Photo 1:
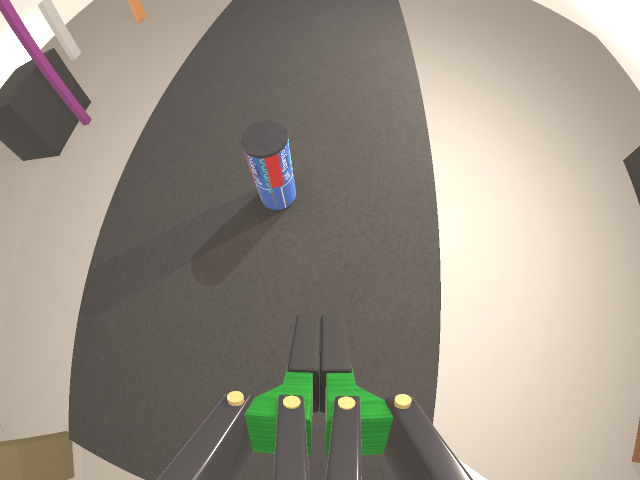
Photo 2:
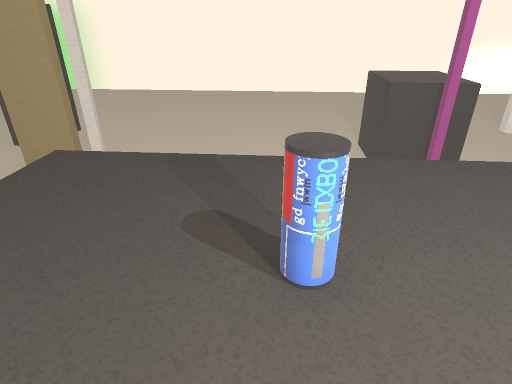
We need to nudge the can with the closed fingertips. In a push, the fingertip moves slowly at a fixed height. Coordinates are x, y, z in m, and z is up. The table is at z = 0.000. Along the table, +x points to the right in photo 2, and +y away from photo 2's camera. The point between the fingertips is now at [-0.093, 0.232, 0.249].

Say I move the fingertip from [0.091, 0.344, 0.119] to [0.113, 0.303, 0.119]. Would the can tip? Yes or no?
Yes
